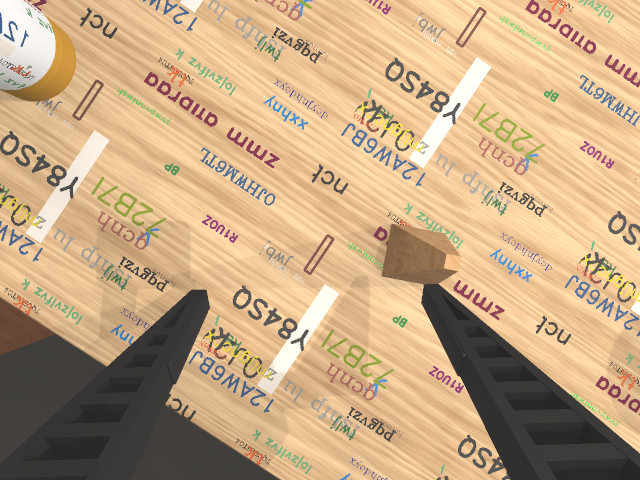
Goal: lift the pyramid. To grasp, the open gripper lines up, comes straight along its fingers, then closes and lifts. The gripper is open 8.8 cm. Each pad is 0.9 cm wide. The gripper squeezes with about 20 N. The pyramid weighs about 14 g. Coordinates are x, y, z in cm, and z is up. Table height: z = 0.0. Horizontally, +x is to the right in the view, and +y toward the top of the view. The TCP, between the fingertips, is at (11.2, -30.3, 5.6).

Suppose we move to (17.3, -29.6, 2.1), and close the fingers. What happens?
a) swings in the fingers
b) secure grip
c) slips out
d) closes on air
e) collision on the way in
b
